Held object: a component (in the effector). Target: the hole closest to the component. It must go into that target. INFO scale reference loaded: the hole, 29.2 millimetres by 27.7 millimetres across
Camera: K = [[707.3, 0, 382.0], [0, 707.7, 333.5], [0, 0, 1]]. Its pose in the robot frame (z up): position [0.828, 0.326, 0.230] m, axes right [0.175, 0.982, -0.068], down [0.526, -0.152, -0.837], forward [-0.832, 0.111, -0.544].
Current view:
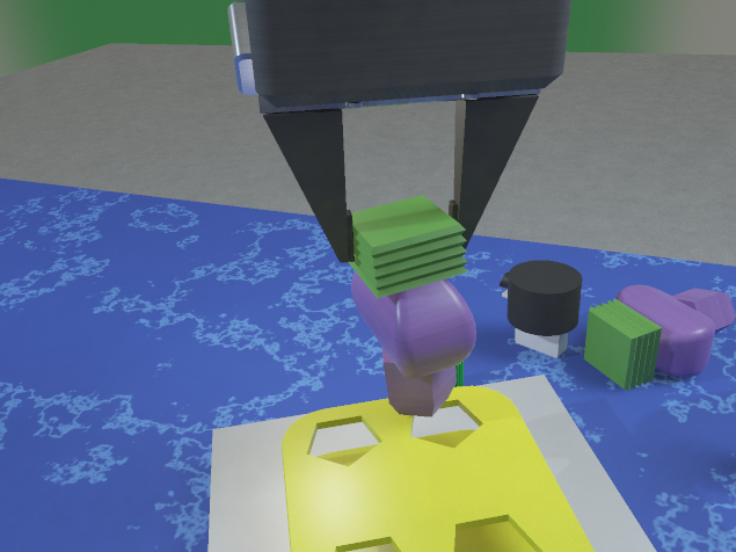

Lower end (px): [420, 401]
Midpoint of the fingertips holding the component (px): [401, 253]
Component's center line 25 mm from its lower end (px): [414, 349]
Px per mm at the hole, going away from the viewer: 1.7
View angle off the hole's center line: 49.7 deg
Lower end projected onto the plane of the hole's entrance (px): [420, 406]
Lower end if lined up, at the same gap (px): [443, 417]
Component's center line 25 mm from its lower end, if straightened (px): [418, 350]
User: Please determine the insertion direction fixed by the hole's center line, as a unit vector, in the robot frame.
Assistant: [0.00, 0.00, -1.00]
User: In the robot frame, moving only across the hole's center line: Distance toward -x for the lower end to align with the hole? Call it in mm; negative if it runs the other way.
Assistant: -11.7
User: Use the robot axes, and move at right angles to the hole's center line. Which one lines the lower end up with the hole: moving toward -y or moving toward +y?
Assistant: +y
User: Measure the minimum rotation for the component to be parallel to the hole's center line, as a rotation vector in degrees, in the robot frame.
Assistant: [-3, 1, 0]
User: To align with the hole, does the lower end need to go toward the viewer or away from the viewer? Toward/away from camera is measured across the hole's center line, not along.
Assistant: Toward
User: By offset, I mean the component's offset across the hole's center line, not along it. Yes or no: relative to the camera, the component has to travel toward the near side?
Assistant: Yes
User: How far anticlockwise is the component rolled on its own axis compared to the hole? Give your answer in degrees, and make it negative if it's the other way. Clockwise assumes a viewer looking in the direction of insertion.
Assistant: 10.2
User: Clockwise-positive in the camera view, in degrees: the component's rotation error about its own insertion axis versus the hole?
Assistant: -10.2°
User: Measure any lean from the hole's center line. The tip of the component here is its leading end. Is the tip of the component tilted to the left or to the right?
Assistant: The tip is tilted to the right.
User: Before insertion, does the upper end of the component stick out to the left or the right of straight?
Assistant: left
